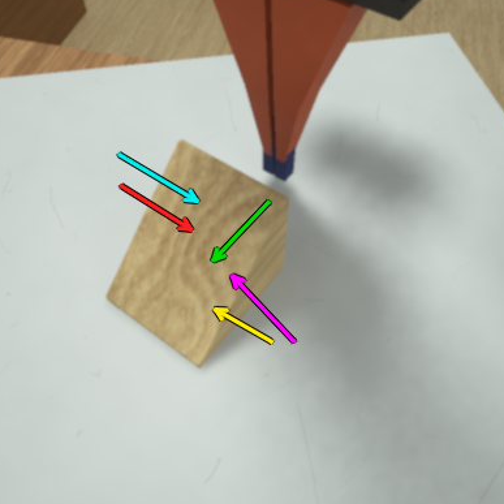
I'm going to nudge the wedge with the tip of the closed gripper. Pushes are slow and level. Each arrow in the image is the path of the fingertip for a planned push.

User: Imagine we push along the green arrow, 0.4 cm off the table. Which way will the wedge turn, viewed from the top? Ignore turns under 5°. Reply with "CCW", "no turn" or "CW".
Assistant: no turn
